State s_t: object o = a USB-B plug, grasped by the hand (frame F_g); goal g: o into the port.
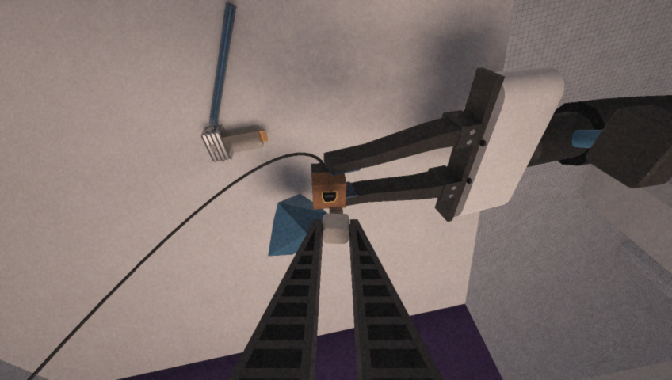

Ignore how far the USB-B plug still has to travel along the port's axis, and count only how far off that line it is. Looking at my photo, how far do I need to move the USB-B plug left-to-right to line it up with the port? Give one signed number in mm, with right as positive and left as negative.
-3 mm
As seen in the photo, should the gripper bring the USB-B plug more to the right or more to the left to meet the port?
It should bring it more to the left.
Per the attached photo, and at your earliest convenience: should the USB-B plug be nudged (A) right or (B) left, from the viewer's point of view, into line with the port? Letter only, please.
B
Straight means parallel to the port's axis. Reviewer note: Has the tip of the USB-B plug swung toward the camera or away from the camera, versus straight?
The tip has swung 18.7° away from the camera.
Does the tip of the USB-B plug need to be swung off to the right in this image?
No.
